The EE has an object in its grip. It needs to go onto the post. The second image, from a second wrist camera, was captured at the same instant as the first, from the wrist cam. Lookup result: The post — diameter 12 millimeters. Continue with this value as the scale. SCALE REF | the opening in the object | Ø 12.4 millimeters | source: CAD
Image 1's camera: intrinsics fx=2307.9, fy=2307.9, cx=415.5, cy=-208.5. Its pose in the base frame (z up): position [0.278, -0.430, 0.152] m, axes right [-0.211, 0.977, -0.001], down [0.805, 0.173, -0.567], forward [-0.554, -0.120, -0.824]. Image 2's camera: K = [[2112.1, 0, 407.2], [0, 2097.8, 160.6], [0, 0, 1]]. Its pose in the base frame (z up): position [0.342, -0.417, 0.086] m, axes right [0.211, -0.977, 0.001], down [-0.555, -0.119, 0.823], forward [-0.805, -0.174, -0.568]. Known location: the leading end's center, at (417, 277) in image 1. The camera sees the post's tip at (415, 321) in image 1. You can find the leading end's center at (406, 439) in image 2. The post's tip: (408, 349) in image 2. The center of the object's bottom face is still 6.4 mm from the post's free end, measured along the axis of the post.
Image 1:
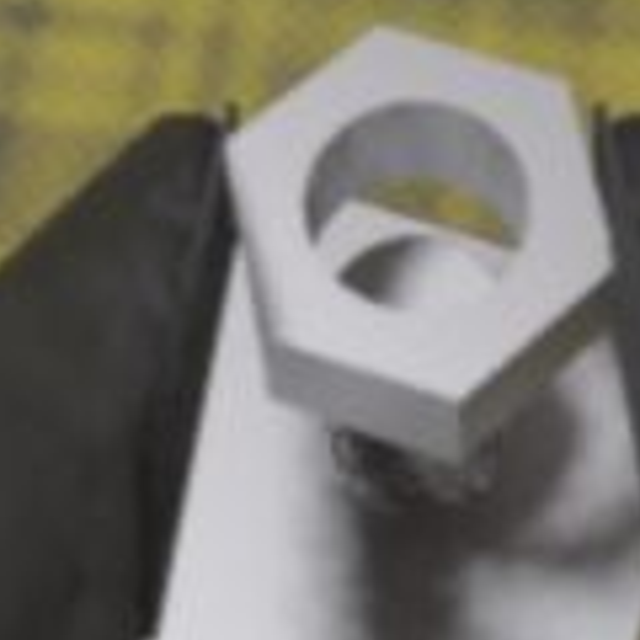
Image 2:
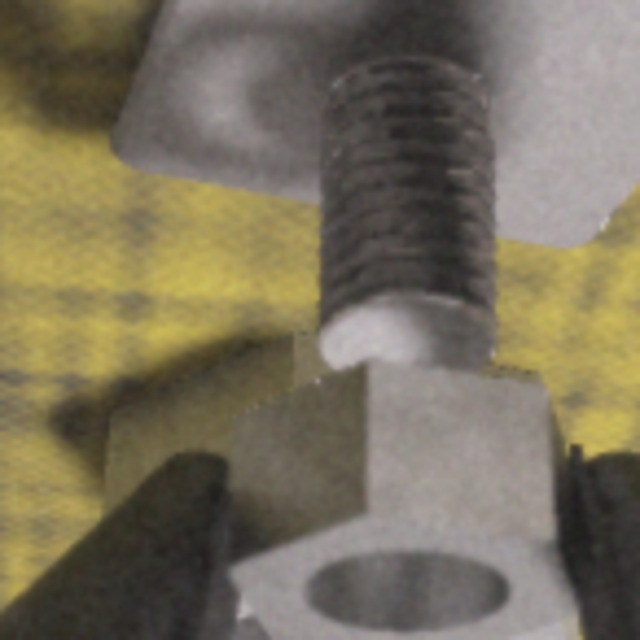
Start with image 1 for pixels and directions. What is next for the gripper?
It's lined up and straight, so slide it straight on.
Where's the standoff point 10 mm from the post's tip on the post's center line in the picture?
(415, 254)
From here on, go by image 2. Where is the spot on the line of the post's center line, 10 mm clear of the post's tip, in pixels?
(408, 491)
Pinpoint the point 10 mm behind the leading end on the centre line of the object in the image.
(406, 589)
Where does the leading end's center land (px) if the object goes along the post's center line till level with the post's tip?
(406, 350)
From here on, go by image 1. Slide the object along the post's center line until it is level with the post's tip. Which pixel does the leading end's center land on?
(417, 319)
